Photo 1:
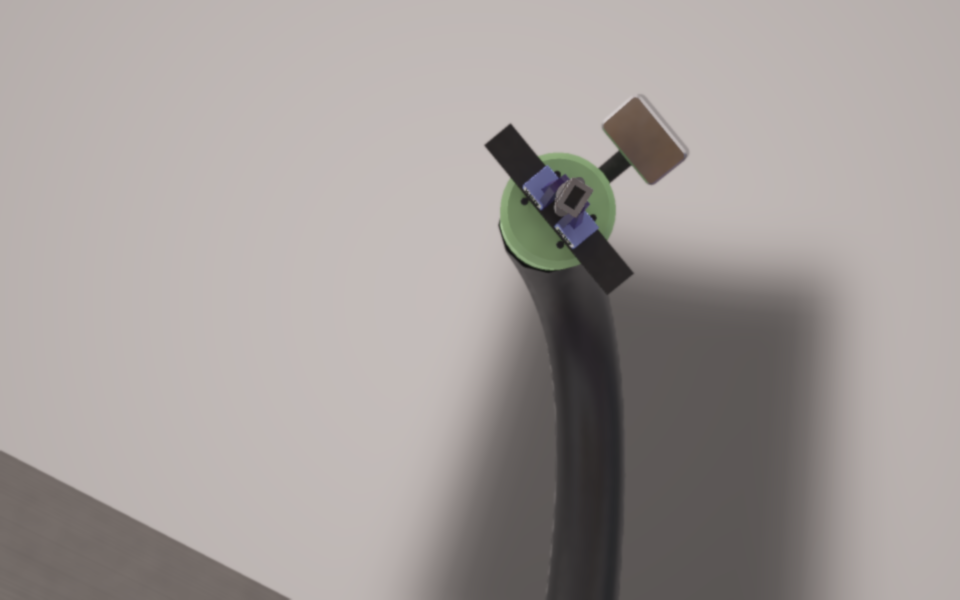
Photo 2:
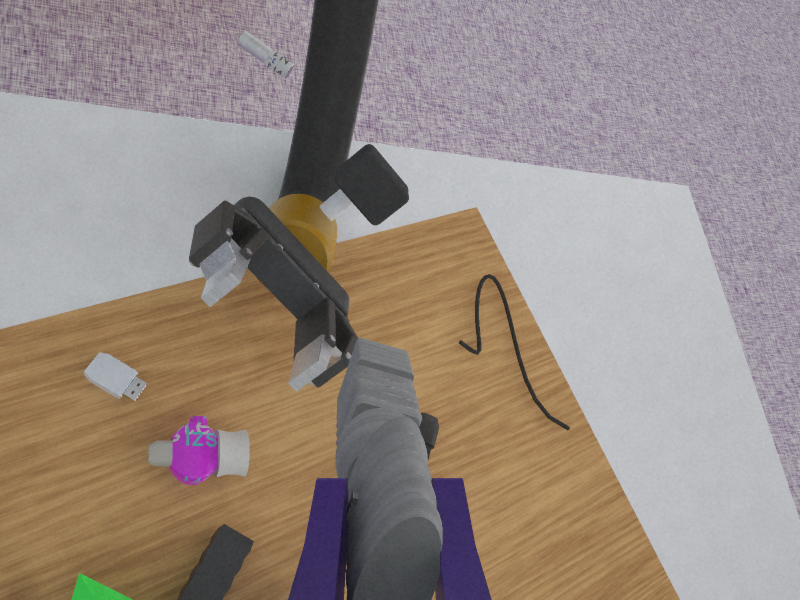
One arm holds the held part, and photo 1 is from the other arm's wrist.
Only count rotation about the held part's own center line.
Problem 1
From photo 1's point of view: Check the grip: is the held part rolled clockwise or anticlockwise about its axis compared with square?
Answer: Anticlockwise
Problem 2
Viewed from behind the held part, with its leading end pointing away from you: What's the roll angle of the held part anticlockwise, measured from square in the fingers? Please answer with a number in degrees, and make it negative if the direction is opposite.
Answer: -18
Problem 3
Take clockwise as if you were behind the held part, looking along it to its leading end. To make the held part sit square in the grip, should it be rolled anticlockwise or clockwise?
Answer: Anticlockwise
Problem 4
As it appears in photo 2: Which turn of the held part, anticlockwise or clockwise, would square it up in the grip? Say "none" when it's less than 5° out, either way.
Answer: Anticlockwise
